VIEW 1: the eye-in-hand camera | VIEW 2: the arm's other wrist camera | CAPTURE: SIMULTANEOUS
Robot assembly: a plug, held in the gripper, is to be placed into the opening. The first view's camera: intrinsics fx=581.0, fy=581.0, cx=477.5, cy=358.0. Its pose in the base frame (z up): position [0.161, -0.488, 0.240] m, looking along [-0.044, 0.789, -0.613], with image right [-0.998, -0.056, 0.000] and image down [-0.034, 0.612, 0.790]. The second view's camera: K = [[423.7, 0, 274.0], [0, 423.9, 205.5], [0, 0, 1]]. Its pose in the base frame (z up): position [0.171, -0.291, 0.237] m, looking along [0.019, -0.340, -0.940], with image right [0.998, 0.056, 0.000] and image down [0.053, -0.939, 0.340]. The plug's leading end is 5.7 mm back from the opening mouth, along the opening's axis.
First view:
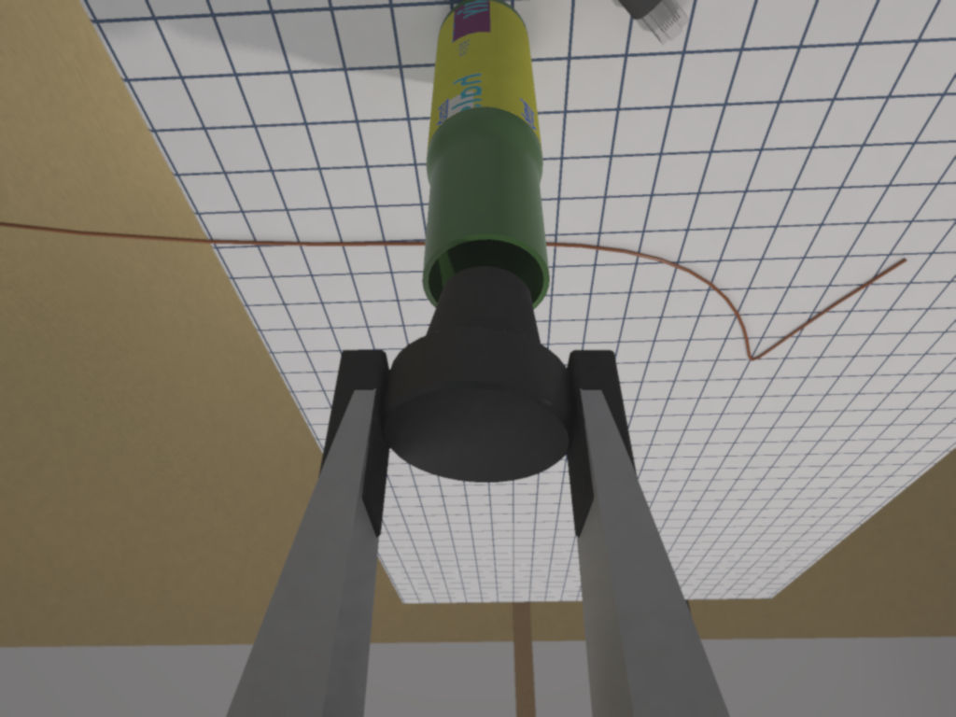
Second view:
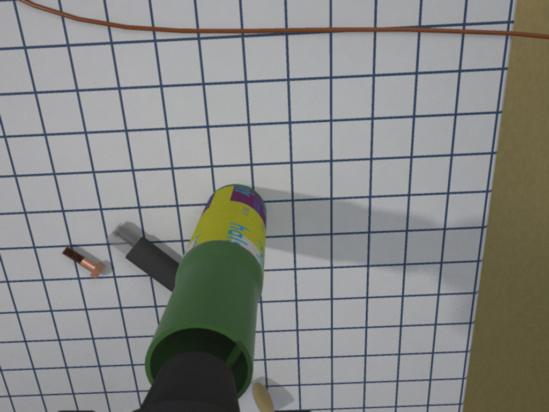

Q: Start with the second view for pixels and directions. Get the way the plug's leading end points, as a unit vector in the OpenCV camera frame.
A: [-0.06, -0.34, 0.94]

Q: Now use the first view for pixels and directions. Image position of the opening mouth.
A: (485, 283)

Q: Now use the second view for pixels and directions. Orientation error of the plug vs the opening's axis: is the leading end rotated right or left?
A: left

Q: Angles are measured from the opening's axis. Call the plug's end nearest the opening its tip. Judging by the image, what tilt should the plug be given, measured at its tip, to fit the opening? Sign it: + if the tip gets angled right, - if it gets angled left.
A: 3.5°

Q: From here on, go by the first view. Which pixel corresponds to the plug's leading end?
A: (486, 299)

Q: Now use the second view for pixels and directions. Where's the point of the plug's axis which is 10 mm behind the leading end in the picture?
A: (191, 410)

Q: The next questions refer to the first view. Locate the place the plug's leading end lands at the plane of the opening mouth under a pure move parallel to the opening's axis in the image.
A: (486, 283)

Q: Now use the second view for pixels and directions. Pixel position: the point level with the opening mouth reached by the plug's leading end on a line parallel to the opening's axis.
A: (198, 369)

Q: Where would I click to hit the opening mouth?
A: (199, 369)

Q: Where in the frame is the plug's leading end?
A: (195, 383)

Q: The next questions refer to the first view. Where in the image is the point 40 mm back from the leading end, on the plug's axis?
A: (475, 437)

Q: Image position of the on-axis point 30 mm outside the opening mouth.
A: (487, 378)

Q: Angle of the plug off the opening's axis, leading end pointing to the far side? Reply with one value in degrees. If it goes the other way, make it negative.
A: 0.2
